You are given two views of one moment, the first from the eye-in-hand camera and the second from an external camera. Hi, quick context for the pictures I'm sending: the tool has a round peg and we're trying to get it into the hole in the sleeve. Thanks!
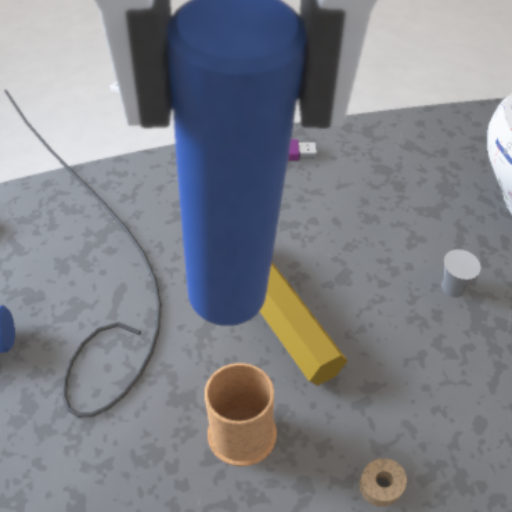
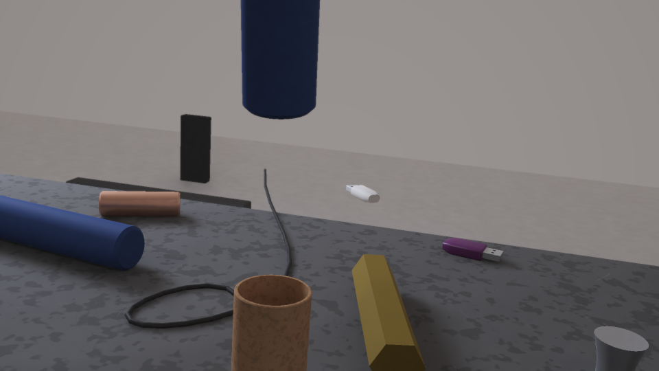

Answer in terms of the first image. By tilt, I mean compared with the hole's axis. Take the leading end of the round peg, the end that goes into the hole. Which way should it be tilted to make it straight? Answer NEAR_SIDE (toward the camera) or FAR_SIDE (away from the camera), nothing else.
NEAR_SIDE
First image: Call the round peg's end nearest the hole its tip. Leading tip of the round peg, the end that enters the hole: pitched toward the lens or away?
Away
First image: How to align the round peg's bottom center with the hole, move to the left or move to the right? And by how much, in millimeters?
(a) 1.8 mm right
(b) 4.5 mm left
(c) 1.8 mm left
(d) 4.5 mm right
a
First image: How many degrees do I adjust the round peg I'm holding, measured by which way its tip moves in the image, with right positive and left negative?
3°
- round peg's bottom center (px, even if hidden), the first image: x=227, y=292
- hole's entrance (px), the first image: x=239, y=392
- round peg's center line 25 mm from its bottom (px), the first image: x=228, y=256
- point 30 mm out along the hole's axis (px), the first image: x=236, y=357
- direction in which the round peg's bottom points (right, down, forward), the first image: [-0.03, 0.41, 0.91]
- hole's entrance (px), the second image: x=273, y=289
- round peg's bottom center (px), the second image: x=279, y=108
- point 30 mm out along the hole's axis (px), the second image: x=277, y=217
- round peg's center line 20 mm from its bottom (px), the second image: x=279, y=55
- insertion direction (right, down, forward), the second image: [-0.07, 0.97, 0.25]
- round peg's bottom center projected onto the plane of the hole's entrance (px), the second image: x=269, y=288
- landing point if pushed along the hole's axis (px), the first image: x=235, y=391
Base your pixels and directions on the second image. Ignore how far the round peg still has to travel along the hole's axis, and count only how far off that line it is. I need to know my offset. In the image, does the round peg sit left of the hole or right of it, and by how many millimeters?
Left of it, 1.4 mm
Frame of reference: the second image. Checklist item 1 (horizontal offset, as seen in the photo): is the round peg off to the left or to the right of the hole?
Left
